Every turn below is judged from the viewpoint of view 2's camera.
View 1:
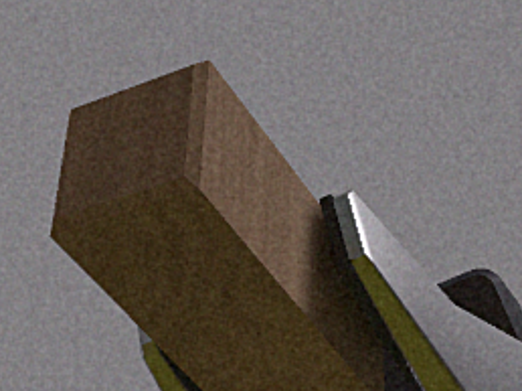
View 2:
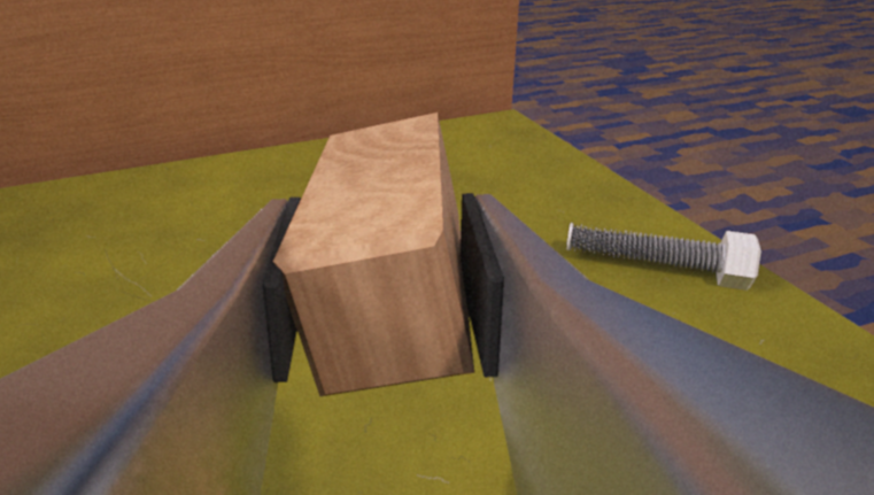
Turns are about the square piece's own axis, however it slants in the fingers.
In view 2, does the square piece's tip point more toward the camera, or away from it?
Away
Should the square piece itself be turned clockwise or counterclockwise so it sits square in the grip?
Clockwise
